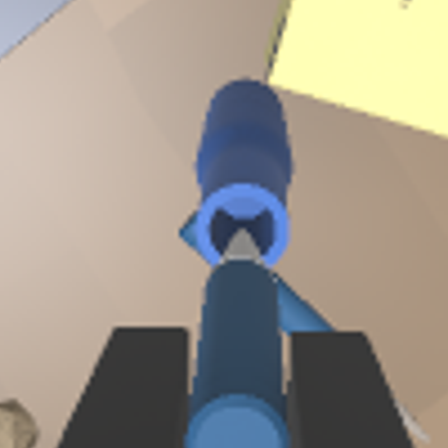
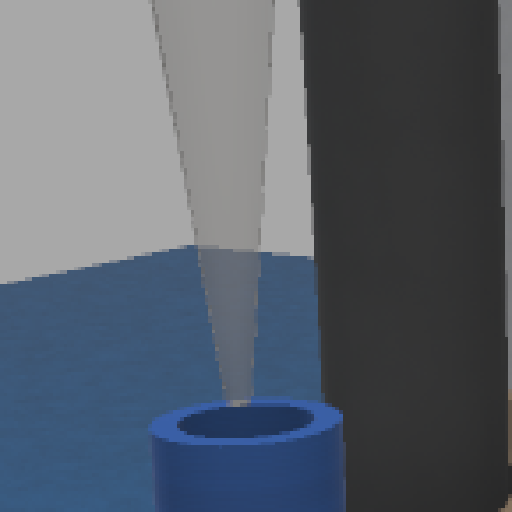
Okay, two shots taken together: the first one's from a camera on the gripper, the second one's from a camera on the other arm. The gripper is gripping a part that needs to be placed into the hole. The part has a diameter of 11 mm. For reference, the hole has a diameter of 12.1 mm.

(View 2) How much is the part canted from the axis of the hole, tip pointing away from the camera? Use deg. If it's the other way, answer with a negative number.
0

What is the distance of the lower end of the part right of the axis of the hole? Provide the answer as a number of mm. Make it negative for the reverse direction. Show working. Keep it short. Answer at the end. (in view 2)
Tip at [238, 403], hole at [246, 420]
Gap along the axis ≈ 1.7 mm
Pushed straight in, it lands at [239, 421]
Its miss has a component of 6.5 px left
Scale that way ≈ 11.45 px/mm
Offset = 6.5 / 11.45 = 0.6 mm
Answer: -0.6

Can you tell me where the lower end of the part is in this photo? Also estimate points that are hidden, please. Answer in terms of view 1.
[242, 235]

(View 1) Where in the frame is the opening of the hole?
[242, 230]

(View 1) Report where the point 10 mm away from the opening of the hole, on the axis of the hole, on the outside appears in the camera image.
[242, 243]

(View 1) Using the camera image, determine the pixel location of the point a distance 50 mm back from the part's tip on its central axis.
[240, 315]

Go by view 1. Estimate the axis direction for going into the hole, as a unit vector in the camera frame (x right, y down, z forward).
[0.02, -0.25, 0.97]

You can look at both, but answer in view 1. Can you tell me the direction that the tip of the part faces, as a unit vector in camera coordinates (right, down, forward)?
[0.02, -0.25, 0.97]

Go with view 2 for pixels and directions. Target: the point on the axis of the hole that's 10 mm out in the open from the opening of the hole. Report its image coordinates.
[239, 310]

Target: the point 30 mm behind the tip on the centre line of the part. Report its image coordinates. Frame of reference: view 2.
[217, 61]

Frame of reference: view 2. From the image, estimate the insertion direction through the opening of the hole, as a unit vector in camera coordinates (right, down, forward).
[0.03, 0.98, 0.22]

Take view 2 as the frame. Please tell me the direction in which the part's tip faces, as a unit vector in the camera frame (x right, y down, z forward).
[0.03, 0.98, 0.22]

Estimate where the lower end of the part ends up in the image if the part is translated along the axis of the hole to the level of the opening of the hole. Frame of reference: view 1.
[242, 233]

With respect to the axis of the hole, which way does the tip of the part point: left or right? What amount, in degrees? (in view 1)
0°

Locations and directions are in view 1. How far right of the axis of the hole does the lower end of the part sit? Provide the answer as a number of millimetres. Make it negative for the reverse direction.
0.0
